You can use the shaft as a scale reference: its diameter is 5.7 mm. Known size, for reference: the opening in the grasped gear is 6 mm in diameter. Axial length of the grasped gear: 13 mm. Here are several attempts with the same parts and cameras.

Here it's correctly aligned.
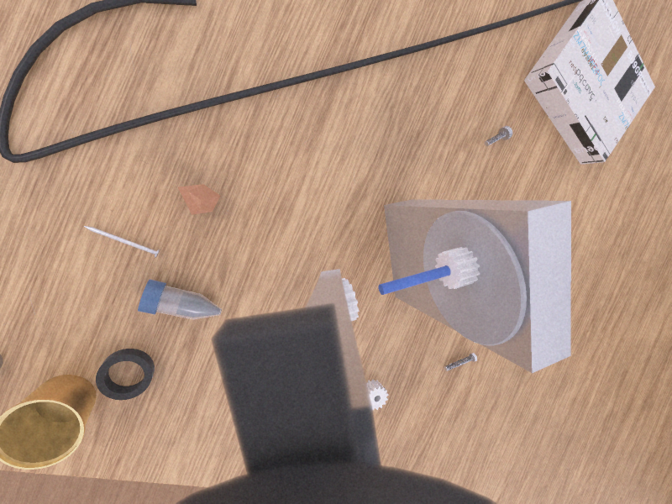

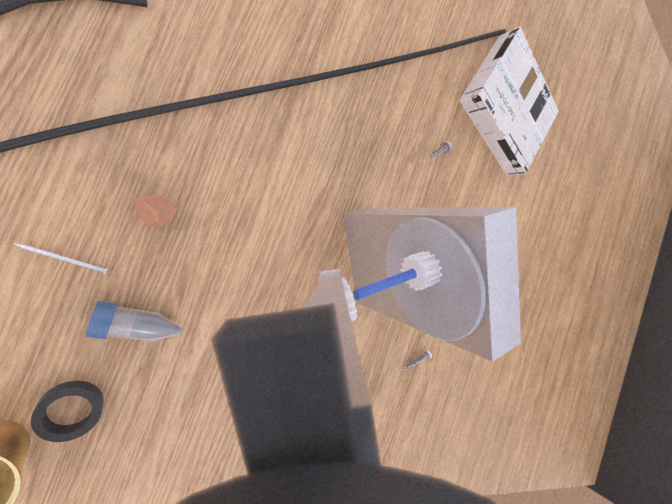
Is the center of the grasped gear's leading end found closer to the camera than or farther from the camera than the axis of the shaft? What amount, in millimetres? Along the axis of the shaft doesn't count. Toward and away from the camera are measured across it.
Closer, 8.6 mm
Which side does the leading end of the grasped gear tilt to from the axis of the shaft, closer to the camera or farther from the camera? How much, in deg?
Closer, 17°
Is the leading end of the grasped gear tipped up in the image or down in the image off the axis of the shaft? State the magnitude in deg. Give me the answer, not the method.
Down, 4°
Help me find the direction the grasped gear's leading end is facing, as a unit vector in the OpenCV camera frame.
[0.95, -0.25, 0.19]

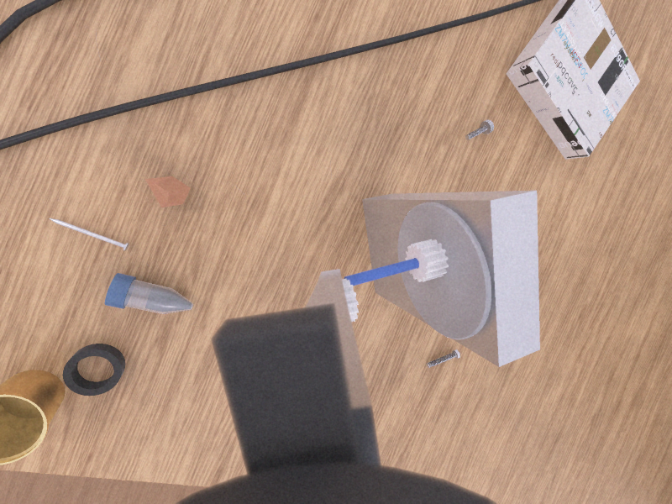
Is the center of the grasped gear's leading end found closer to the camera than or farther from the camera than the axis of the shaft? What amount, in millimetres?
Closer, 0.7 mm
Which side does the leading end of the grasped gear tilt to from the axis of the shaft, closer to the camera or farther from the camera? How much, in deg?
Farther, 2°
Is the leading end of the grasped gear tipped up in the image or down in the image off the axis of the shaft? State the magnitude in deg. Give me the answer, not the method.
Down, 4°
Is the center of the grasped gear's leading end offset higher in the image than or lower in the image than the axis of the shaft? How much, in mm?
Lower, 9.1 mm
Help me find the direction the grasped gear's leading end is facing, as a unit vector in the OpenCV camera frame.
[0.93, -0.15, 0.32]

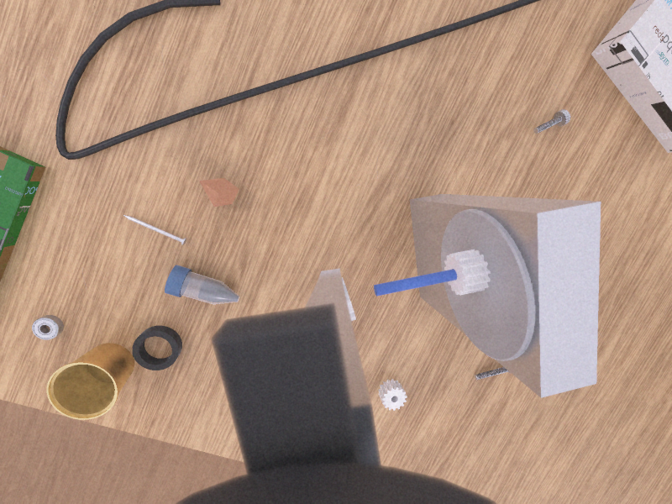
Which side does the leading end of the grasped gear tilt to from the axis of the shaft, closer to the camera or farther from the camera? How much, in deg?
Closer, 6°
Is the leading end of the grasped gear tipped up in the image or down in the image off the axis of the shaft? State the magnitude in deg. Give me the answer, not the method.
Up, 6°
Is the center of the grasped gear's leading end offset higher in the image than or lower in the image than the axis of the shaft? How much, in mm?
Lower, 1.2 mm
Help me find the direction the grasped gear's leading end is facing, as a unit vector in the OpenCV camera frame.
[0.95, -0.31, 0.03]
